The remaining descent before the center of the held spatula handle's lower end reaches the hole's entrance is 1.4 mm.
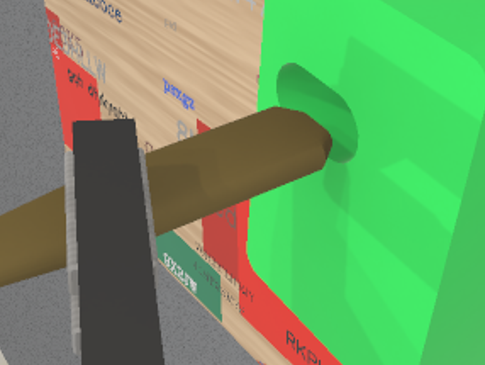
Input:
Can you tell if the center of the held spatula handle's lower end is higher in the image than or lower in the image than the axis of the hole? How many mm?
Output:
lower, 3 mm
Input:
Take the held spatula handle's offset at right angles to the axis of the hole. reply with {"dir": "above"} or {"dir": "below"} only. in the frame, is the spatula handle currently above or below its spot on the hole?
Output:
{"dir": "below"}
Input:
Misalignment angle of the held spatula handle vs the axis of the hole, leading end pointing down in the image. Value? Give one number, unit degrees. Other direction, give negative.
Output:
0
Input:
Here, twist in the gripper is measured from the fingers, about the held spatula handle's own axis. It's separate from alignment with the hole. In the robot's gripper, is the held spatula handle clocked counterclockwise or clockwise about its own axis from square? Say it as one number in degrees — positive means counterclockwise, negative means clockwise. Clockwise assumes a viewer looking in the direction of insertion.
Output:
+2
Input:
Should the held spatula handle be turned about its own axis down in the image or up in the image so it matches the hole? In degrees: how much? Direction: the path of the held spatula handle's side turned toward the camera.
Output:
0°
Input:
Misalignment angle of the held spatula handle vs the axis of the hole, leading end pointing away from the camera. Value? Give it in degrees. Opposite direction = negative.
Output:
0
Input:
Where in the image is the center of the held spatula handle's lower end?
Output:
(314, 130)
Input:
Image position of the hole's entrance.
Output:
(315, 112)
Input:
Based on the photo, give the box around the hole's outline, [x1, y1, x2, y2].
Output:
[276, 63, 358, 163]
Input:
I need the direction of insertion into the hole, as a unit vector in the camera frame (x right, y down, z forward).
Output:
[0.88, -0.32, 0.36]
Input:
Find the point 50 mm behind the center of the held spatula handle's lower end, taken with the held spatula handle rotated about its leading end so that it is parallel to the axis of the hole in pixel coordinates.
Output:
(52, 229)
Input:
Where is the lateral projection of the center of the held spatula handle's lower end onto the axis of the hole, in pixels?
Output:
(308, 114)
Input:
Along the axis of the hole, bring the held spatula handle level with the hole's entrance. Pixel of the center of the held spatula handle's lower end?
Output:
(321, 128)
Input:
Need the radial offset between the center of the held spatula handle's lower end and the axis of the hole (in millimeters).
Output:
3 mm
